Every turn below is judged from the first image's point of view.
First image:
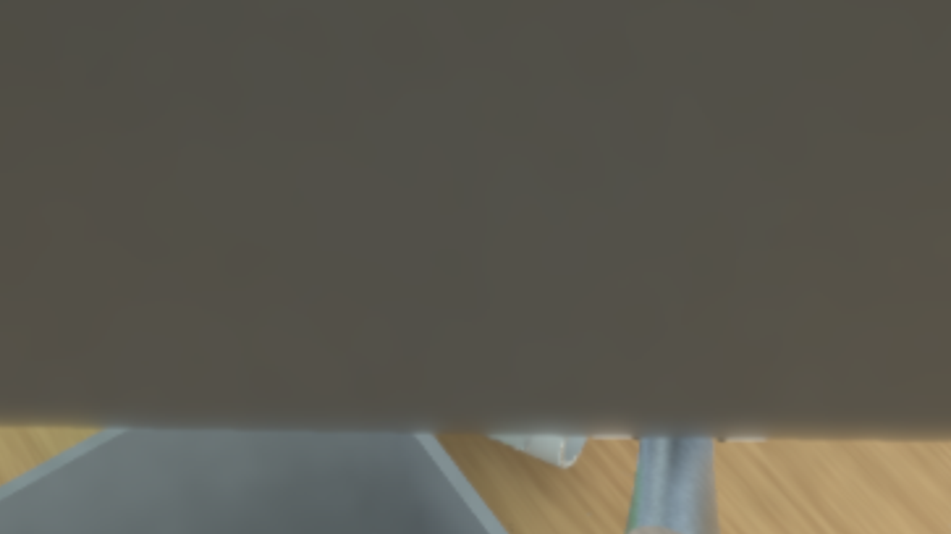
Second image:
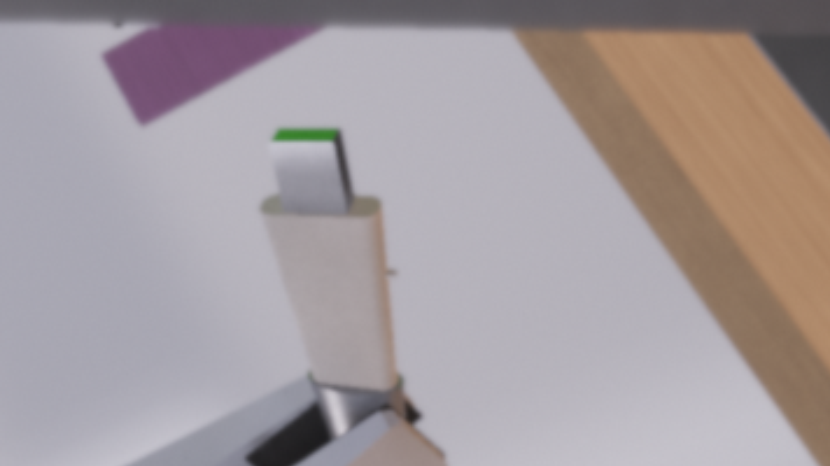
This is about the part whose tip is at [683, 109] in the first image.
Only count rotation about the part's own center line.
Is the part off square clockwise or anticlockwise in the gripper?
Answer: anticlockwise
